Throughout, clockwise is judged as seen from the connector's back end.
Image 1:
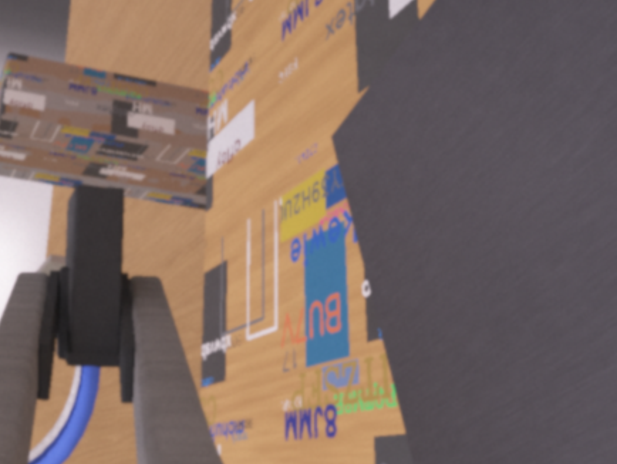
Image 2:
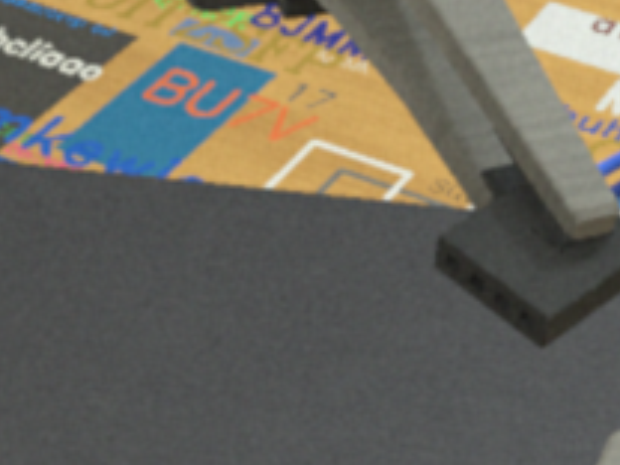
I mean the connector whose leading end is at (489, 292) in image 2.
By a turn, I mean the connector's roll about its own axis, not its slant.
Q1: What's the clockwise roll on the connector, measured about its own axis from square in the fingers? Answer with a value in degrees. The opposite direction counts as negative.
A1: +4.4
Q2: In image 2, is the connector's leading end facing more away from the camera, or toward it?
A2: Toward
